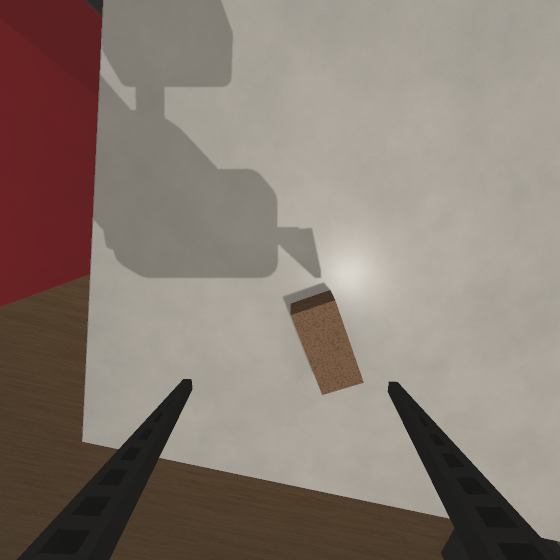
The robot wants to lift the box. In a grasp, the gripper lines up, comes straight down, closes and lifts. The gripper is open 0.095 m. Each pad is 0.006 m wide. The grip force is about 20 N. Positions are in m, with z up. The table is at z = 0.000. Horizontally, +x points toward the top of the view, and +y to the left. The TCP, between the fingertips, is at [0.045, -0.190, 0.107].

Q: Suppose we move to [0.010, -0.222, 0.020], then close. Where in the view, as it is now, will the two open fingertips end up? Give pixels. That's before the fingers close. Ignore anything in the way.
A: [270, 354] and [387, 355]

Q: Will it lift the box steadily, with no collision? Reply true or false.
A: true
